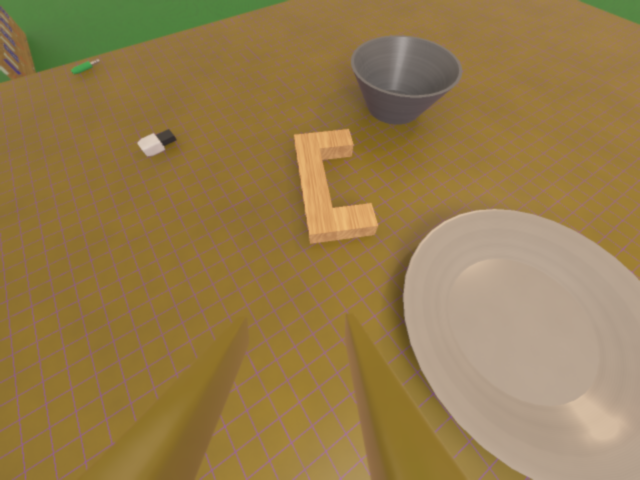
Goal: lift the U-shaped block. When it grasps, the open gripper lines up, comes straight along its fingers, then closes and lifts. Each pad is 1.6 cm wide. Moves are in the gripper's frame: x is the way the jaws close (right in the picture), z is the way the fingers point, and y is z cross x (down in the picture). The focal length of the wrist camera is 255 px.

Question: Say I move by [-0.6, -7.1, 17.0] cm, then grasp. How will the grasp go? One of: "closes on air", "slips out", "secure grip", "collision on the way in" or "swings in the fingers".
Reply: collision on the way in

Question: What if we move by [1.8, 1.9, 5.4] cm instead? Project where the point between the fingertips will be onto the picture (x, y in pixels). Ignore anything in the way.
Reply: [329, 310]

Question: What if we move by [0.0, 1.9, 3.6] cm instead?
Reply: [301, 323]

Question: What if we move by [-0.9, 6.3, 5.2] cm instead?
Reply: [292, 368]

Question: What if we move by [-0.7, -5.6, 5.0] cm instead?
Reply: [287, 201]

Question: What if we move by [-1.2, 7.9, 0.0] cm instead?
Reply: [280, 463]

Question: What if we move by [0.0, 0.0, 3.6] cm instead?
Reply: [300, 296]

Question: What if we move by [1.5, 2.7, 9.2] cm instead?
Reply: [322, 297]

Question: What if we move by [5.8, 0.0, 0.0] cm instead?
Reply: [421, 325]
